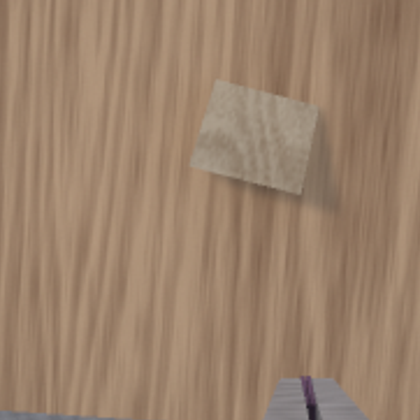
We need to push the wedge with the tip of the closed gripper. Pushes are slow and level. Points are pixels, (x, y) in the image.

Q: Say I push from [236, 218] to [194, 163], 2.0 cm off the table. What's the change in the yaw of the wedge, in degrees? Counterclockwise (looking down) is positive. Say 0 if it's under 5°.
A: -11
